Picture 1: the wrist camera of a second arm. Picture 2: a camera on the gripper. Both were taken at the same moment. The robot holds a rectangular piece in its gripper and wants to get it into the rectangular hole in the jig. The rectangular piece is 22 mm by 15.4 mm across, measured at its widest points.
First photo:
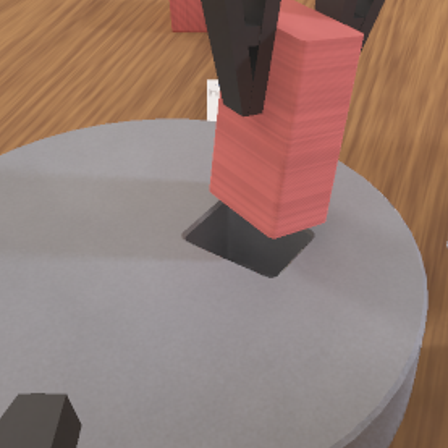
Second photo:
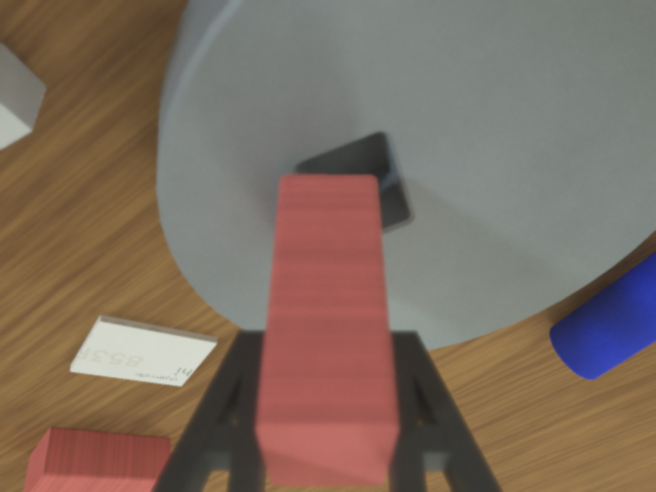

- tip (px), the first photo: (267, 205)
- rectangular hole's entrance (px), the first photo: (248, 235)
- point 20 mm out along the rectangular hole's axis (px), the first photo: (246, 155)
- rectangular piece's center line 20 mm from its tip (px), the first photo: (280, 117)
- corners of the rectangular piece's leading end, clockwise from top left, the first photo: (206, 189), (262, 175), (328, 221), (271, 239)
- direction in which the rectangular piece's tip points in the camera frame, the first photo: [-0.18, 0.82, 0.54]
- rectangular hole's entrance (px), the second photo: (358, 196)
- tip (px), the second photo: (328, 222)
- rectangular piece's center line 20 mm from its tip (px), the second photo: (327, 322)
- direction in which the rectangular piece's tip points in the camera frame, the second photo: [0.00, -0.75, 0.66]
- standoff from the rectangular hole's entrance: 3.8 mm
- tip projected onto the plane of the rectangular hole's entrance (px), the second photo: (324, 208)
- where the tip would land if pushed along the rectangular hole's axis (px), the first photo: (267, 219)
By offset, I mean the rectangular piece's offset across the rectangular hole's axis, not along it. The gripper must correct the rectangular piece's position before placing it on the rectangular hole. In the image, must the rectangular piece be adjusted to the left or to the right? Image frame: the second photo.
To the right
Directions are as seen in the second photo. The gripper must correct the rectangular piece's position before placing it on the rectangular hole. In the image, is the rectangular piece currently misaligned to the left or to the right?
To the left
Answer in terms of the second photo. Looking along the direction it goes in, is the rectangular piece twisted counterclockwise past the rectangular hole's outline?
No.
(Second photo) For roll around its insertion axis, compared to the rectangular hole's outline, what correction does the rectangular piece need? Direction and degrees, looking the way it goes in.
Counterclockwise 18°
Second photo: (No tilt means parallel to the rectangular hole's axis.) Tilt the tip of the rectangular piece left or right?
Left
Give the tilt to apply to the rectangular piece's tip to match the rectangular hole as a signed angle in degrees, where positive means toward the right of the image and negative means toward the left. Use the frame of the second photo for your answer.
-12°
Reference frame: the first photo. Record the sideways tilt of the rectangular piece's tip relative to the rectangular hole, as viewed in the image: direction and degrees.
Left, 8°
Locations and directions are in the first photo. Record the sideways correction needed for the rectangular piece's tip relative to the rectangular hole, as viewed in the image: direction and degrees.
Right, 8°
